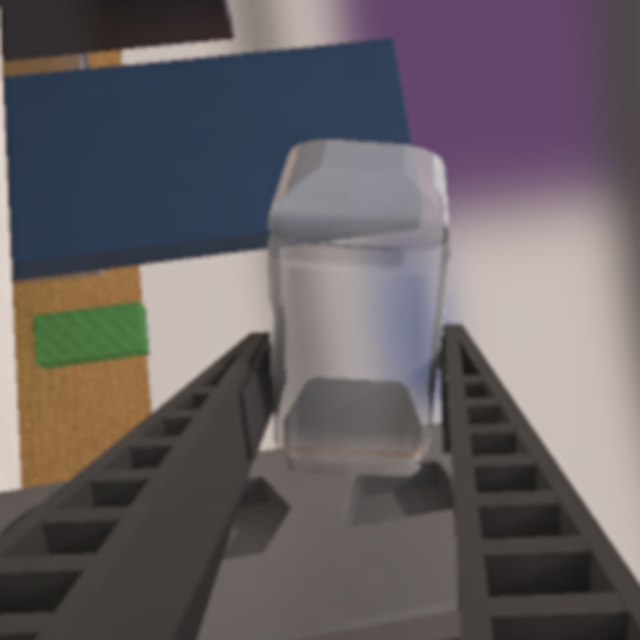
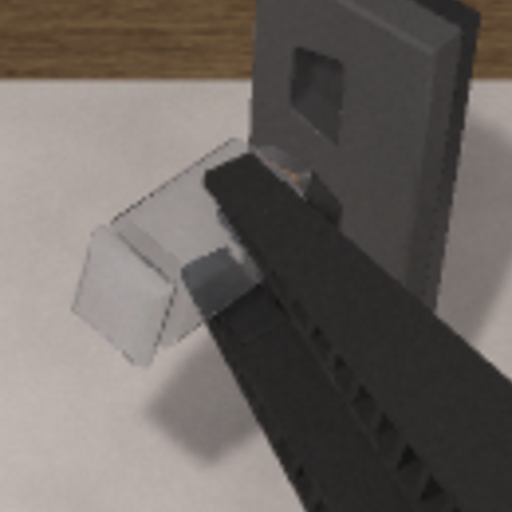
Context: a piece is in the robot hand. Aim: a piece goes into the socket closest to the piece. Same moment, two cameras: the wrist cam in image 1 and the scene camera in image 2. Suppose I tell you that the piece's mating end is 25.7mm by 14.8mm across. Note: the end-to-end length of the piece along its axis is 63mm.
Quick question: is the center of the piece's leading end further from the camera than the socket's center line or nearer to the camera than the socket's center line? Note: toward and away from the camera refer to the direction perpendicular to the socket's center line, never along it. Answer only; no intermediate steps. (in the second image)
Further

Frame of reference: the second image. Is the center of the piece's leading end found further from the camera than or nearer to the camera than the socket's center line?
Further

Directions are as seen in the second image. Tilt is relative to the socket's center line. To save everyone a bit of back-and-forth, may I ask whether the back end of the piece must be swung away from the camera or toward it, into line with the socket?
Away

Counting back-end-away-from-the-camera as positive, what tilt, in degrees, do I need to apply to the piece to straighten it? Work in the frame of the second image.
6 degrees

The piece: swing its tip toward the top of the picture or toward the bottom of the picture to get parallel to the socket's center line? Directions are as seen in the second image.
Up

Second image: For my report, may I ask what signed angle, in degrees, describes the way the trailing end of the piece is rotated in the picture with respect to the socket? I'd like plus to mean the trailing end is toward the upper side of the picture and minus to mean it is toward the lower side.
+4°

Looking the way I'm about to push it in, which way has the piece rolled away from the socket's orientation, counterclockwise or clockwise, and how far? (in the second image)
Clockwise, 9°.

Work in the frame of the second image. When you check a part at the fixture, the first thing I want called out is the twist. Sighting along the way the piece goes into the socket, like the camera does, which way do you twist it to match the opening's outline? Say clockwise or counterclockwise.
counterclockwise

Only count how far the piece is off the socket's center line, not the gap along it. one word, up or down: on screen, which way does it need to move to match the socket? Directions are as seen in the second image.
up

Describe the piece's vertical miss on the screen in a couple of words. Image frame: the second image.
Too far down

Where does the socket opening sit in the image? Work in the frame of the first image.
(400, 489)

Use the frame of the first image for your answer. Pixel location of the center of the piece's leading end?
(353, 448)

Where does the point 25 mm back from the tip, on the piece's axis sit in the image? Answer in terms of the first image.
(357, 348)

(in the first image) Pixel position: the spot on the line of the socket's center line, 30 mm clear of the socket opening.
(391, 389)

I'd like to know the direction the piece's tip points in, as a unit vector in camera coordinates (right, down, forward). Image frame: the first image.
[-0.08, 0.83, 0.55]

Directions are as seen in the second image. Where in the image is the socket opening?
(316, 92)

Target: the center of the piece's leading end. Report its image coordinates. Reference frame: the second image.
(278, 187)

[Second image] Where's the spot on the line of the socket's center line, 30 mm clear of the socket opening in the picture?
(235, 159)

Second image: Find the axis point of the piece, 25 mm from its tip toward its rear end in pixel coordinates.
(211, 235)

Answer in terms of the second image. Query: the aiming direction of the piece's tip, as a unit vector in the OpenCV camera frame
[0.67, -0.56, 0.50]

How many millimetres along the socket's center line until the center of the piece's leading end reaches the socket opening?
22.7 mm

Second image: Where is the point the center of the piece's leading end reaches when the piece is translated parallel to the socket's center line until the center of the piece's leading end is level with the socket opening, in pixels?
(338, 136)

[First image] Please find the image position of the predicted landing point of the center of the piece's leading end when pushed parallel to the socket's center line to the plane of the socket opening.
(363, 523)
